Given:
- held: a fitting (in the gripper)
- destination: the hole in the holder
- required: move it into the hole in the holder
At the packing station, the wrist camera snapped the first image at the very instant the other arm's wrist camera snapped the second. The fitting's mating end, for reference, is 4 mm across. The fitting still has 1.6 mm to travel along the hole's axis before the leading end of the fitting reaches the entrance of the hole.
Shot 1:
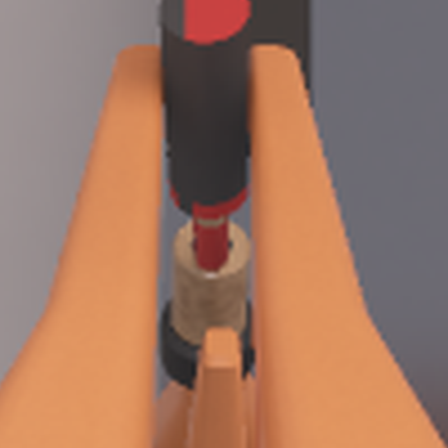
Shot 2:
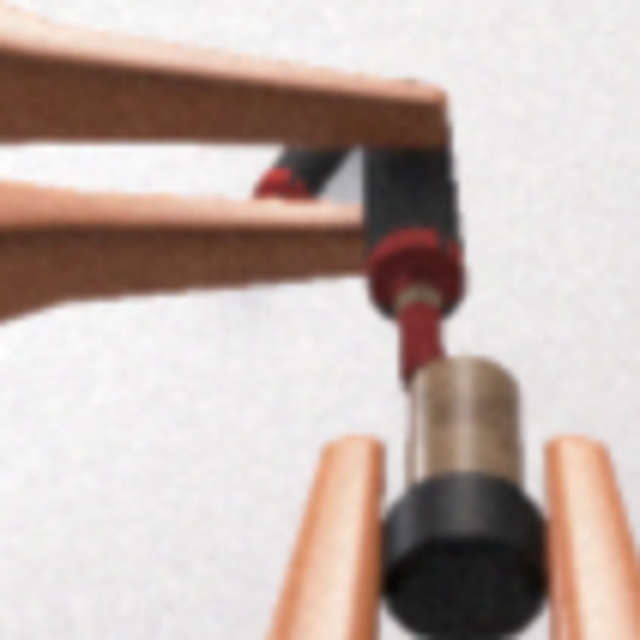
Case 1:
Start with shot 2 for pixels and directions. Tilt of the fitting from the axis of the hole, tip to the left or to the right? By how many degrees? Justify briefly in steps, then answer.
Tip at x=424, y=383
30 mm back along its center line: x=410, y=188
If it were straight, that would be at x=429, y=177
The difference has a component of 18.9 px to the left
At about 10.68 px/mm, that's 18.9 / 10.68 = 1.8 mm
Its tail end leans asin(1.8 / 30) = 3° that way, so its tip points to the right
Answer: right, 3°

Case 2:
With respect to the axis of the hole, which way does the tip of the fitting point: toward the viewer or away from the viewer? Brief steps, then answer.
Tip at x=424, y=383
30 mm back along its center line: x=410, y=188
If it were straight, that would be at x=429, y=177
The difference has a component of 10.6 px away from the viewer
At about 8.77 px/mm, that's 10.6 / 8.77 = 1.2 mm
Its tail end leans asin(1.2 / 30) = 2° that way, so its tip points toward the viewer
Answer: toward

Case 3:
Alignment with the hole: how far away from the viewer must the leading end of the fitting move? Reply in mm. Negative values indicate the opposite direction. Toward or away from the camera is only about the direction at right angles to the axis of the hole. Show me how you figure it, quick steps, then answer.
Shot 2: tip at x=424, y=383, hole at x=464, y=395
Shot 1: tip at x=211, y=258, hole at x=211, y=245
Let g be the gap along the axis, d the offset away from shot 2's camera, and s the offset to the right in shot 2
s ≈ -3.3 mm
In shot 2 it looks 1.0 mm out along the axis: 0.65 g - 0.76 d - 0.01 s = 1.0
In shot 1 it looks 0.1 mm across the axis (right is positive): -1.0 d - 0.04 s = 0.1
Solving: g = 1.5 mm, d = 0.0 mm
Answer: 0.0
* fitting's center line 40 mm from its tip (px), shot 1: x=204, y=28
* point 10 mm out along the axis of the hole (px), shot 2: x=464, y=320
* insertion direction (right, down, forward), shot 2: [0.00, 0.51, -0.86]
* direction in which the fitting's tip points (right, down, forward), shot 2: [0.06, 0.48, -0.88]
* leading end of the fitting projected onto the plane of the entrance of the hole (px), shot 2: x=424, y=395
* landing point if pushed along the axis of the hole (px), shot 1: x=211, y=266

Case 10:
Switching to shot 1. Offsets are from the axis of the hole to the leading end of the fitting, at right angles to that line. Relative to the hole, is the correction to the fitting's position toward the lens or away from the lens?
Away from the lens

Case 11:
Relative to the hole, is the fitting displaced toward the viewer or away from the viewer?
Toward the viewer
